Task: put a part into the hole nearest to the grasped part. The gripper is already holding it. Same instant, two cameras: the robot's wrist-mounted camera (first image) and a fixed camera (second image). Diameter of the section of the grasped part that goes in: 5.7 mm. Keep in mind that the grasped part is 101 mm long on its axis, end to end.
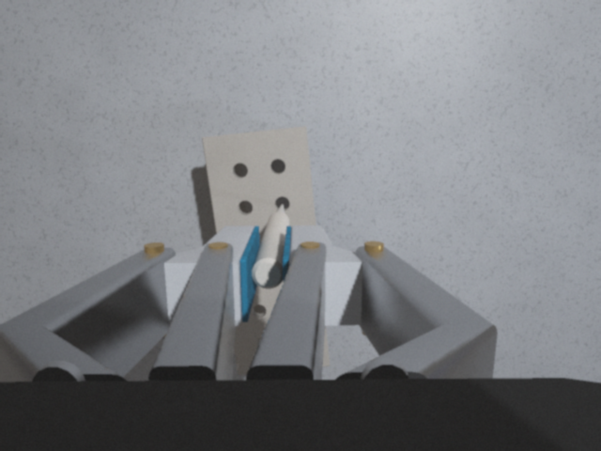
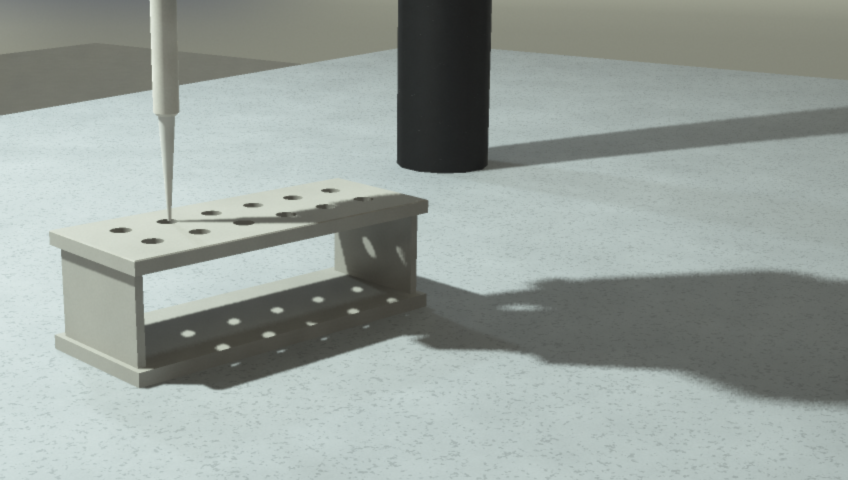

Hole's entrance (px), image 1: (282, 203)
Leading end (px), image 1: (282, 205)
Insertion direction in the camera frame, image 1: [-0.01, -0.22, 0.97]
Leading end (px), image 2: (169, 220)
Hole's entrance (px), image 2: (167, 221)
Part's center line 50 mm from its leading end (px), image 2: (165, 73)
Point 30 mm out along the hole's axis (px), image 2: (164, 134)
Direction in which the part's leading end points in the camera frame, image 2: [-0.02, 0.97, 0.25]
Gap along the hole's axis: 0.2 mm
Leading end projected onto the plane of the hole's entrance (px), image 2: (169, 221)
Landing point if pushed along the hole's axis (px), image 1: (282, 205)
